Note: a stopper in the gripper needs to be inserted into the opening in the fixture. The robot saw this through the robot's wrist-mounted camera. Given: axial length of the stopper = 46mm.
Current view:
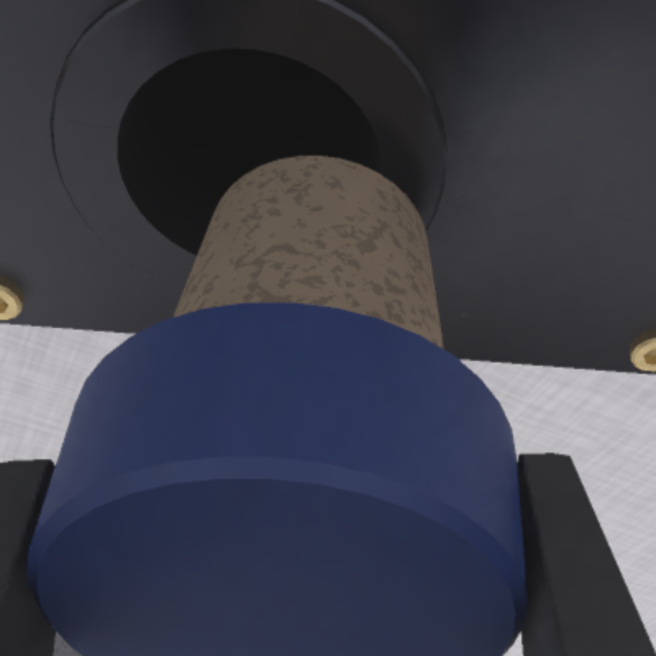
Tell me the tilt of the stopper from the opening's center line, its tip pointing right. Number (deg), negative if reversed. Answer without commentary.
2
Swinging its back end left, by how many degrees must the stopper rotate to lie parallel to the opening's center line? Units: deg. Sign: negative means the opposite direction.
-2
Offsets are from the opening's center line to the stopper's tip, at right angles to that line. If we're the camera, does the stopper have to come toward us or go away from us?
toward us
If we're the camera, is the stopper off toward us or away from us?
away from us
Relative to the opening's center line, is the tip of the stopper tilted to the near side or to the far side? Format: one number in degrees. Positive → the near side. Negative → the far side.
-1
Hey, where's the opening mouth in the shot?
(250, 171)
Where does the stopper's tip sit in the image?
(319, 249)
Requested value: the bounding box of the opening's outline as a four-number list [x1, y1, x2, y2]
[116, 48, 382, 270]
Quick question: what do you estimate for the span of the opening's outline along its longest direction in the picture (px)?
268
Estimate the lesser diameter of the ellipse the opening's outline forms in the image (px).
217
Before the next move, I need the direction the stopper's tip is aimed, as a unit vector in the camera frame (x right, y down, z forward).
[0.04, -0.76, 0.65]
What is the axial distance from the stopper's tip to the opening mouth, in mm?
5
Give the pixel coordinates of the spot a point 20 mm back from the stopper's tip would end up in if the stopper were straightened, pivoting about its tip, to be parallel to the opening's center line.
(309, 385)
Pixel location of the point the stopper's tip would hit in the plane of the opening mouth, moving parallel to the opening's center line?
(321, 221)
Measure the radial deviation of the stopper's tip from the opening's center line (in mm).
10
